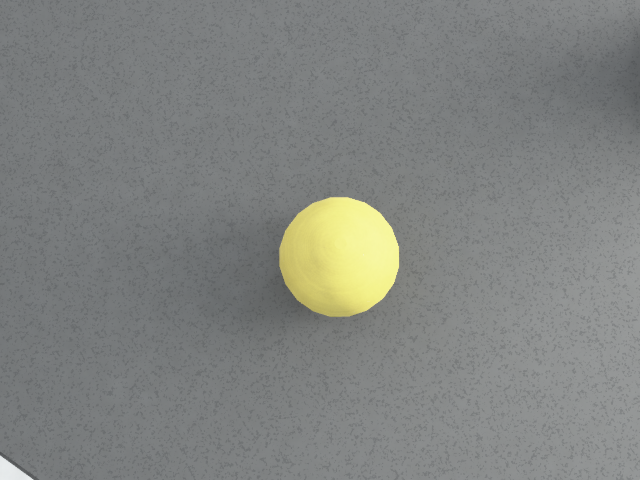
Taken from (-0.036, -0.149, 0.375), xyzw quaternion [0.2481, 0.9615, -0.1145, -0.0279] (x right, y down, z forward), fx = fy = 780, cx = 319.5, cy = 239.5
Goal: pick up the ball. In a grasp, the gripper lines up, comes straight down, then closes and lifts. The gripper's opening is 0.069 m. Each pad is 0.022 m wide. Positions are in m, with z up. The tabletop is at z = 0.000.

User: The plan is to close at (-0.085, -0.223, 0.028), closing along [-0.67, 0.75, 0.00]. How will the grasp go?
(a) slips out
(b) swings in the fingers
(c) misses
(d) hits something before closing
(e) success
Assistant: e
